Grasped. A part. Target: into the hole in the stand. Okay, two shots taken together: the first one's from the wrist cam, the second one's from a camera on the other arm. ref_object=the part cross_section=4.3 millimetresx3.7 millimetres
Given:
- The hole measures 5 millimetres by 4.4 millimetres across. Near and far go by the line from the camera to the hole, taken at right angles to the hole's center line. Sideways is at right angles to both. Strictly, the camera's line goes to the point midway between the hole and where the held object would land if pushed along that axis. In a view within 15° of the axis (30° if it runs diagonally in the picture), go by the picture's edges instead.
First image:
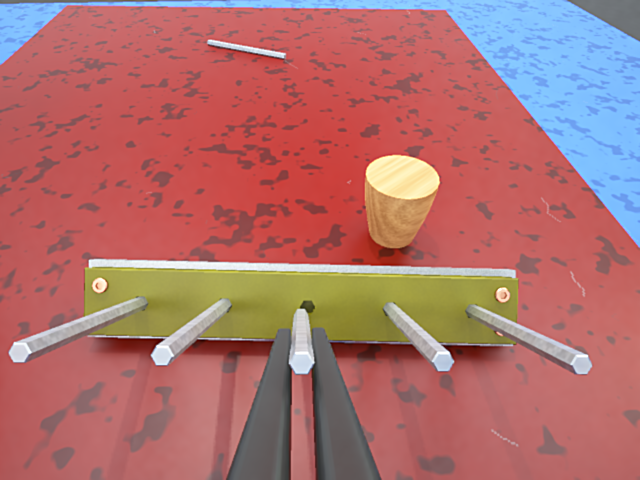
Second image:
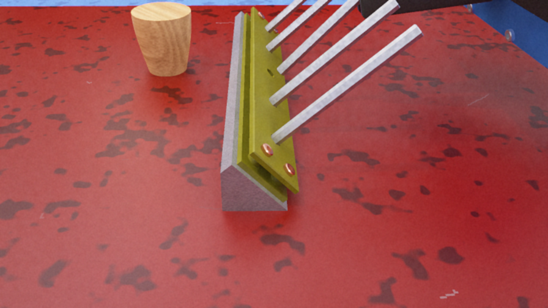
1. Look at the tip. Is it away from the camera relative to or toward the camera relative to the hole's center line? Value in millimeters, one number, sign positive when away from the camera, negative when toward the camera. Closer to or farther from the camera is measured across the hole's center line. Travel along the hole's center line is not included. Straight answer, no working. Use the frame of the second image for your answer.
-1.2

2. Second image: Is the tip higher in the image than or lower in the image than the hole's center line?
lower

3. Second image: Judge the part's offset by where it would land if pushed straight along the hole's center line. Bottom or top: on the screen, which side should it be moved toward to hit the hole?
top

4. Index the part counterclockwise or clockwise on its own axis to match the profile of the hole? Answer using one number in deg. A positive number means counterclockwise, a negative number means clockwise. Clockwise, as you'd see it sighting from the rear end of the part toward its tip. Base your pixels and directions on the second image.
-2

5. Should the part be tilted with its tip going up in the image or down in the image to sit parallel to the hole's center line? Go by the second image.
up

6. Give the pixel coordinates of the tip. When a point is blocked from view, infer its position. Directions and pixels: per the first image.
(301, 314)

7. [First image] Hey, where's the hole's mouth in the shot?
(307, 307)

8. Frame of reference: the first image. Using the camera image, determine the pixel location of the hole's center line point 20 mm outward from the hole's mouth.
(306, 320)

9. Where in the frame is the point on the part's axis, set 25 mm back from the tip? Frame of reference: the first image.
(301, 328)

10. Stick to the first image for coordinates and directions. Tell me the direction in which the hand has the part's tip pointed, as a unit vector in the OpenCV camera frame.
[-0.05, 0.04, 1.00]

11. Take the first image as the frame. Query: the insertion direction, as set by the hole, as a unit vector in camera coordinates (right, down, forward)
[-0.01, -0.02, 1.00]

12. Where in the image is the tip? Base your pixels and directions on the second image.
(279, 72)

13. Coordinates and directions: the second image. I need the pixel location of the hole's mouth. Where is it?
(270, 73)

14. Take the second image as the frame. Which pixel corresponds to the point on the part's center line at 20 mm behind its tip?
(314, 39)

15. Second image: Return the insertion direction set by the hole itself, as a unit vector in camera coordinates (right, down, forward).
[-0.75, 0.56, 0.36]

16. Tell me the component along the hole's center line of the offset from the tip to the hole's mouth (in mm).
3.6 mm

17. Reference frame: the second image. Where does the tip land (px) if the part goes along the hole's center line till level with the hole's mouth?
(273, 77)

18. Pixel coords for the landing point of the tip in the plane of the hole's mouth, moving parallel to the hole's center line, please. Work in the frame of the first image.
(301, 312)
